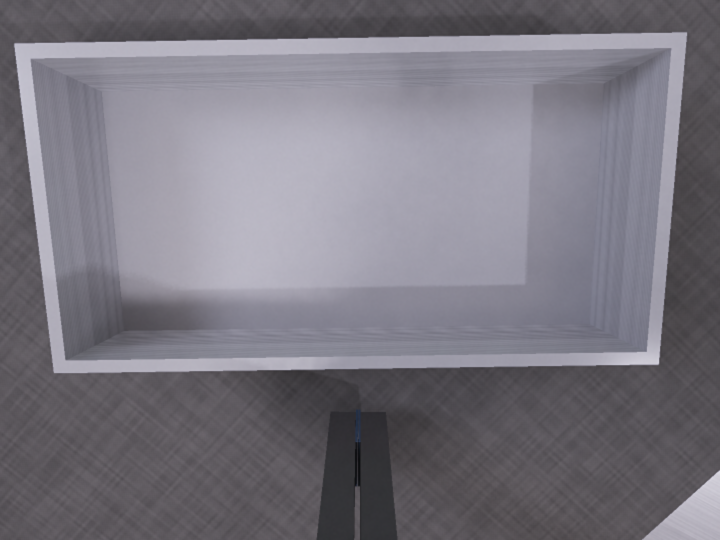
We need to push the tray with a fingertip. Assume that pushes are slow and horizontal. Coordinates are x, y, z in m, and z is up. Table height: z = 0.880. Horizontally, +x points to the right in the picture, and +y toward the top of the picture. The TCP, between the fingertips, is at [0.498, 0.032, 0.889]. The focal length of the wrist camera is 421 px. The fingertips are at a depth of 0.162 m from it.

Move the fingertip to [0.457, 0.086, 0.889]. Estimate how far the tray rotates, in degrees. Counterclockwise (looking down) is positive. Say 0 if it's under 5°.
-16

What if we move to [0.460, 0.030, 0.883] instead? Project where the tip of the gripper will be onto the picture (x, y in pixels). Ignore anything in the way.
[262, 427]
